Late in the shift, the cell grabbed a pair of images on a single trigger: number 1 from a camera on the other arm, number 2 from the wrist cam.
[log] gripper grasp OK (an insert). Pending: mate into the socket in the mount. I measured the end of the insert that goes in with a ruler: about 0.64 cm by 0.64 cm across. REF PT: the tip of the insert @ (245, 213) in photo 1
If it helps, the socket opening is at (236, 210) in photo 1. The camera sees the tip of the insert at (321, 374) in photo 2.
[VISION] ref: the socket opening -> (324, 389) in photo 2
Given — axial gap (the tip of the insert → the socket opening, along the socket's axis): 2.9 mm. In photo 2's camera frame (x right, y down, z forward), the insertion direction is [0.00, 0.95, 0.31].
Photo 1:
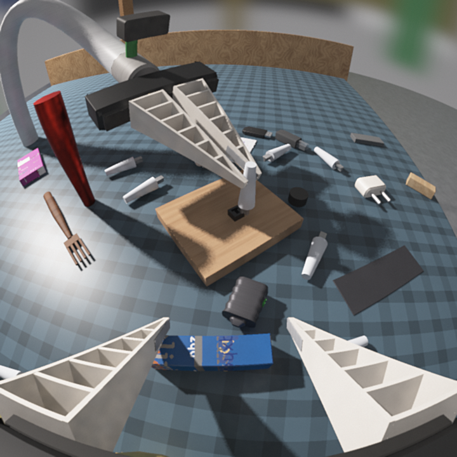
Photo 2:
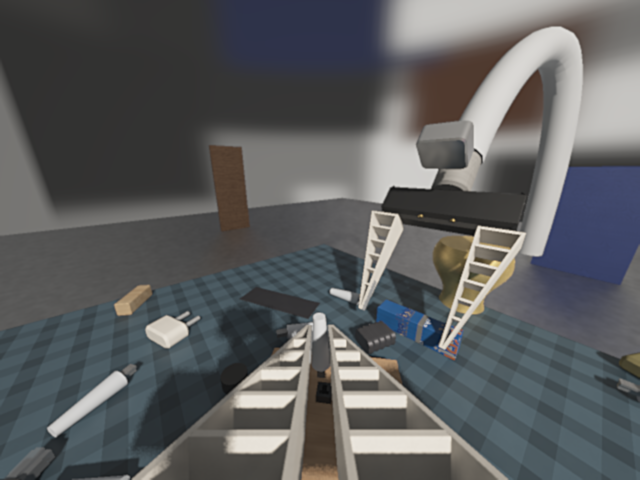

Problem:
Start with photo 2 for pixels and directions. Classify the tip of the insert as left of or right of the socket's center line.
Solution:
left

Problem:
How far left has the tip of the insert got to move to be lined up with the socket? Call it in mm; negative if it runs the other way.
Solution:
-2.1

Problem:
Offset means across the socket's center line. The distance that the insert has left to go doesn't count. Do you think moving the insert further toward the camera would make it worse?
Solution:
No

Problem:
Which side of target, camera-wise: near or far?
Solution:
Far.

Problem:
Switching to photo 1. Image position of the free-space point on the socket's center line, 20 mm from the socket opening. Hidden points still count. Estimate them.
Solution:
(236, 194)

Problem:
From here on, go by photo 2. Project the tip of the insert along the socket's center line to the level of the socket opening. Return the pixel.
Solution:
(321, 377)

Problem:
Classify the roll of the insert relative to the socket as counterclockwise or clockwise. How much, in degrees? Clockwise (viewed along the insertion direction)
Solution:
Unclear from this view: probably between 23° clockwise and 6° counterclockwise. I'd look again from closer, or from another side.

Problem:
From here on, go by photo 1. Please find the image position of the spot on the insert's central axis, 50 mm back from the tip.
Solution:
(250, 167)

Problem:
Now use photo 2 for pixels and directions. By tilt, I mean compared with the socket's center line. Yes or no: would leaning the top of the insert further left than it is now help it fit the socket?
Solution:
no

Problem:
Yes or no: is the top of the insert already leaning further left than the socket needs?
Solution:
yes

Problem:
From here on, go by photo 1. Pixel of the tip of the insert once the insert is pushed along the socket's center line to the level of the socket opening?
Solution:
(245, 215)

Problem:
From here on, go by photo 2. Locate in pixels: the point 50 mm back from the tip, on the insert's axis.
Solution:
(319, 319)

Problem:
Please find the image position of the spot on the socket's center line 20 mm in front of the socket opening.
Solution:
(324, 368)

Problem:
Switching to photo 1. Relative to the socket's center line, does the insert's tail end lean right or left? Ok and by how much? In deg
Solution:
right, 2°

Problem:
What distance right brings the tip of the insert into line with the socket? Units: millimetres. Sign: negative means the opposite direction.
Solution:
-8.5

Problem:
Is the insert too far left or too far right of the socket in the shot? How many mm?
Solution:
Right, 8.5 mm
